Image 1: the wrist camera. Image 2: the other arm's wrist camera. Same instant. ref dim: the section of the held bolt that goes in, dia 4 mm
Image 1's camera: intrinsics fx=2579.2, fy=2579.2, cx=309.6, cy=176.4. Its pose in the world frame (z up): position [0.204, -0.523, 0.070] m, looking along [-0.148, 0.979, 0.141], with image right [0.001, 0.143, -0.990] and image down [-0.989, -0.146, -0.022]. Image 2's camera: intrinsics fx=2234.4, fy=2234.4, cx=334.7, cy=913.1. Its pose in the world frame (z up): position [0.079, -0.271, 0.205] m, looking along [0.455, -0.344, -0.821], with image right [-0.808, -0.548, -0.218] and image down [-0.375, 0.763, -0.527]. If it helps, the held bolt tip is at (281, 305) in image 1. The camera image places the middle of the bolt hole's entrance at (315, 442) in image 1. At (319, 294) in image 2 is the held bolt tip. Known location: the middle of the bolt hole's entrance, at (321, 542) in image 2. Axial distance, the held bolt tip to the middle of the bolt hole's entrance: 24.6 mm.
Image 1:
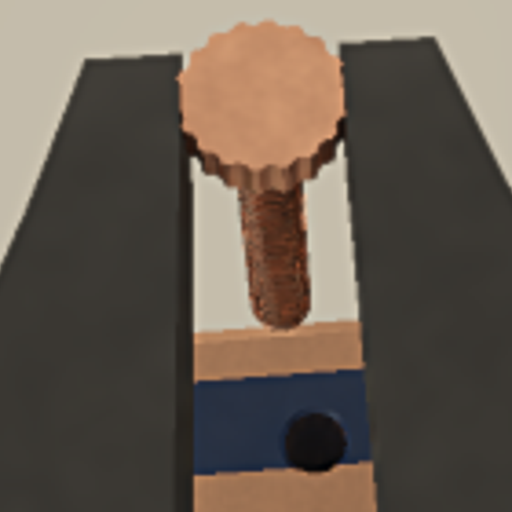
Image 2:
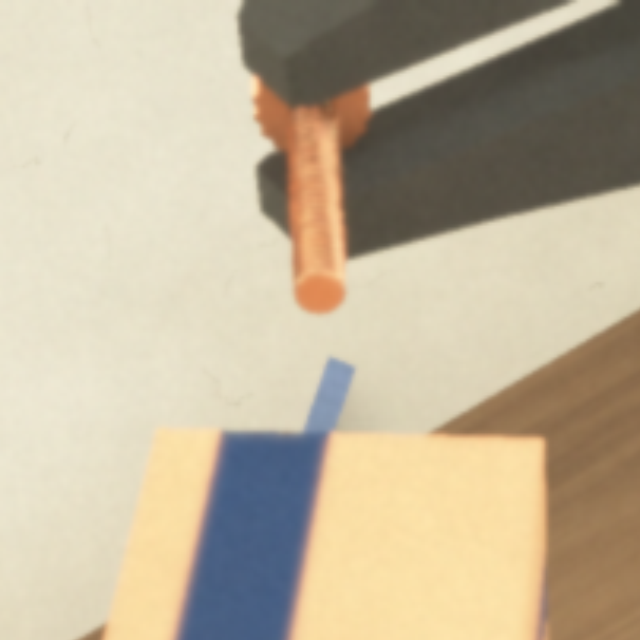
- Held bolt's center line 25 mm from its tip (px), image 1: (263, 112)
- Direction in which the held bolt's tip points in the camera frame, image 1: [0.03, 0.47, 0.88]
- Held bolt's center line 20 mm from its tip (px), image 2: (313, 137)
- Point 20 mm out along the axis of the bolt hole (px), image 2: (358, 339)
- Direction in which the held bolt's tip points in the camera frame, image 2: [0.03, 0.79, -0.62]
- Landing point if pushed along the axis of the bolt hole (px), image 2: (270, 539)
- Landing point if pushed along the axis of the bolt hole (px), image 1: (310, 395)

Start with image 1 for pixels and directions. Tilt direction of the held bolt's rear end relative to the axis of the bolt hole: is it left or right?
Right

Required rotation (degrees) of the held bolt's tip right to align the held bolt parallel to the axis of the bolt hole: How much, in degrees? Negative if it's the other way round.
3

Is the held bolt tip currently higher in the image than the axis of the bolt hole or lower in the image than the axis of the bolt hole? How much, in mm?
Higher, 3.5 mm

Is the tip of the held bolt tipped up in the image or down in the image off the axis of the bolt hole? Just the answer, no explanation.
Down

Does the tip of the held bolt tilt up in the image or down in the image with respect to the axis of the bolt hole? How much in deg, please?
Down, 10°
